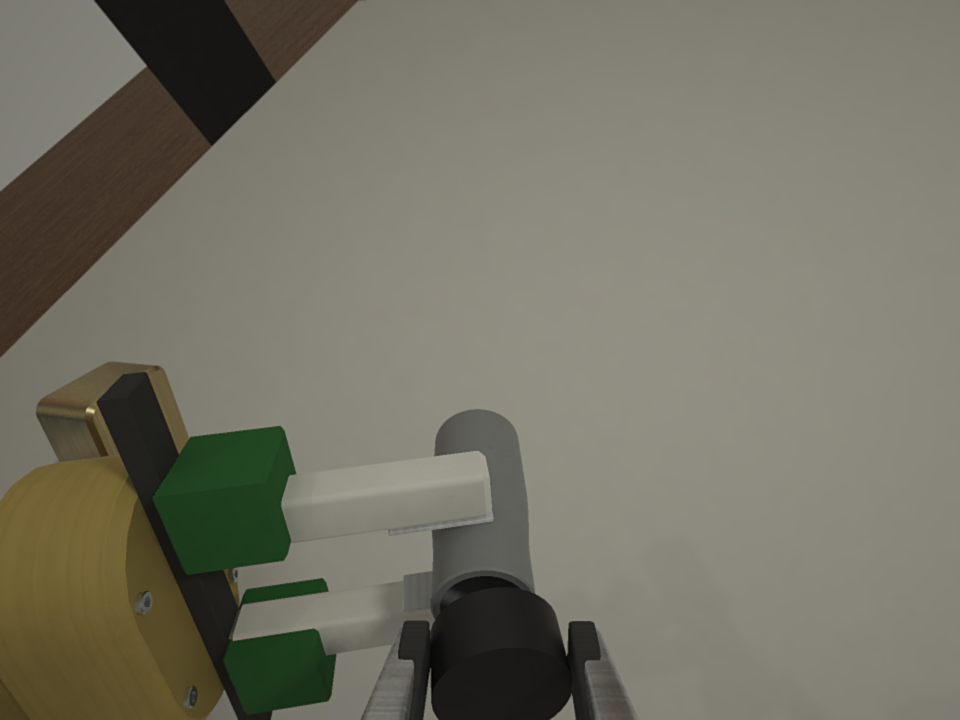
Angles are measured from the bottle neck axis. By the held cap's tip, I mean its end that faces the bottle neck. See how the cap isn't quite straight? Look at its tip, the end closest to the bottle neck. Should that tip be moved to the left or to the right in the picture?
Right

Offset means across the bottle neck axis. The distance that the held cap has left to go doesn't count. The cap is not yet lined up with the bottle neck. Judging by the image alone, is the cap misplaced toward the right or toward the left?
Toward the right

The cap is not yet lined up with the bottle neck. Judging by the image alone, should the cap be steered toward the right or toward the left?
Toward the left

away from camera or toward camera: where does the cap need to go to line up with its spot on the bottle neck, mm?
toward camera, 3 mm

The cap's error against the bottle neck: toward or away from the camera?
Away

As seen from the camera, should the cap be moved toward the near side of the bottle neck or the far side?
near
